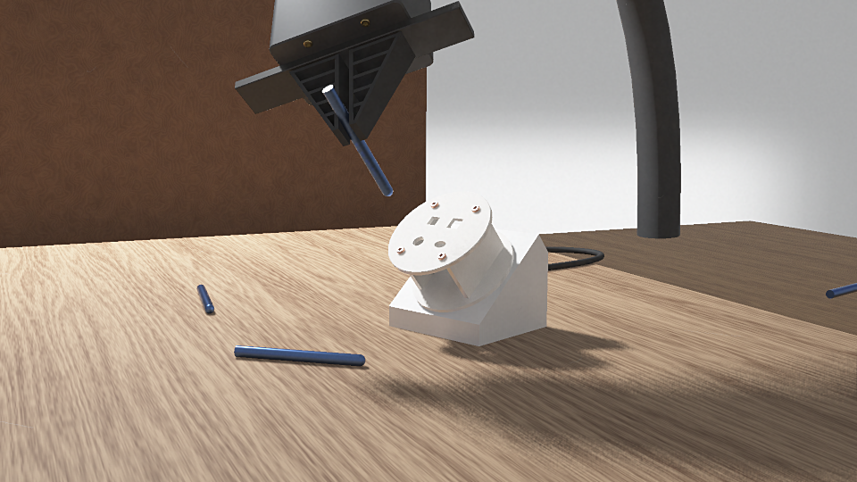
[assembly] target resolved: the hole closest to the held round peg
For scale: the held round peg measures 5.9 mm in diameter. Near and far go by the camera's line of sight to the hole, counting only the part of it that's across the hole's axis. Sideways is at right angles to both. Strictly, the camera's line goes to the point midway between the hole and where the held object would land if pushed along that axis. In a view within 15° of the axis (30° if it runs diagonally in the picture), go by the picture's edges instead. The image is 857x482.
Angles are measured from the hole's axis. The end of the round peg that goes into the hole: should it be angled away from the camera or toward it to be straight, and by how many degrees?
Away from the camera, 4°
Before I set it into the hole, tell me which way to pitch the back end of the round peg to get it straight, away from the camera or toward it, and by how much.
Toward the camera by 4°
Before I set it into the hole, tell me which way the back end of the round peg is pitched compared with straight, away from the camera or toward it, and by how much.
Away from the camera by 4°
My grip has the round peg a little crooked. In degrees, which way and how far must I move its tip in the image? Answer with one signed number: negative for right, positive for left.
-2°
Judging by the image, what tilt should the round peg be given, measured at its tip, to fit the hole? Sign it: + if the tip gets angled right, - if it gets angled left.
2°
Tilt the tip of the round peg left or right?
Right
